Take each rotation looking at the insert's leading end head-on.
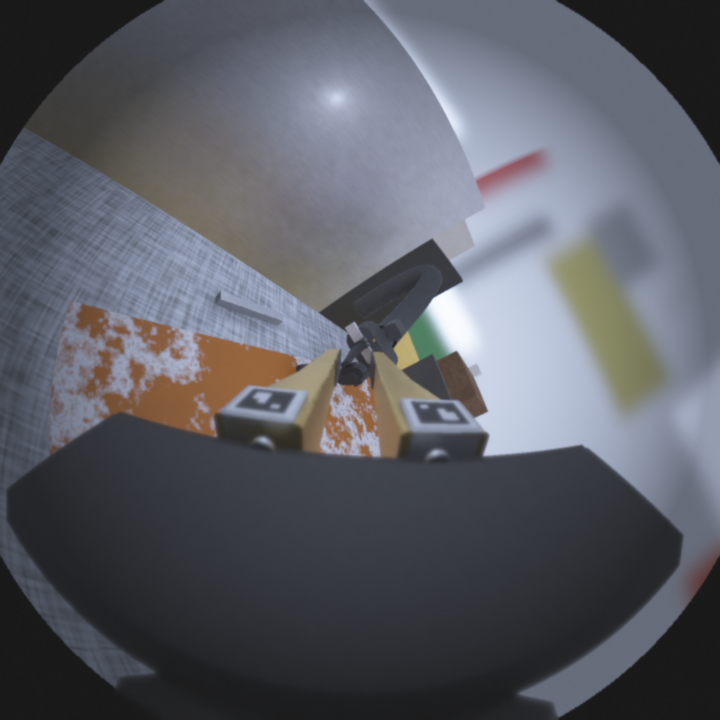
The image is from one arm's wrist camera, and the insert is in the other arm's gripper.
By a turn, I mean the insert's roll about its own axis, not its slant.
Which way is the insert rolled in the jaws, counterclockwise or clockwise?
Clockwise
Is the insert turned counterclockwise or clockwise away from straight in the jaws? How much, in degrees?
15° clockwise
